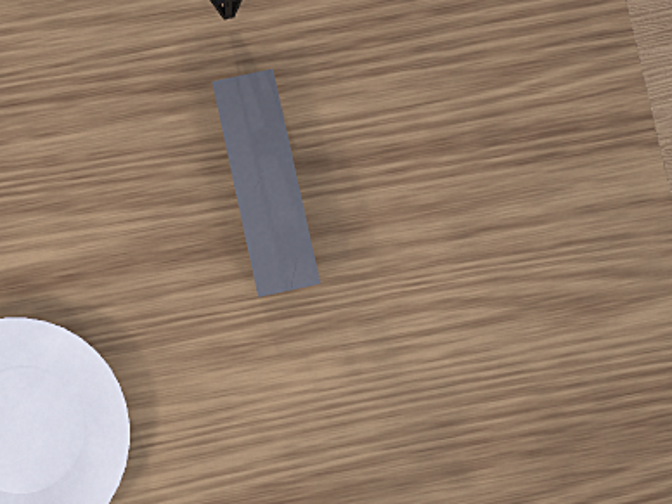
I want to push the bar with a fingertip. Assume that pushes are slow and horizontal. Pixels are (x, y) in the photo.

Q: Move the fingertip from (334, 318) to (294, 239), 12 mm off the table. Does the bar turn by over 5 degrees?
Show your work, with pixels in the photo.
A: In the photo, it goes mostly up.
The center of mass is at (265, 183).
The push's line passes through the center of mass.
Pushing up, through the center of mass, slides it with almost no turn.
Answer: No.
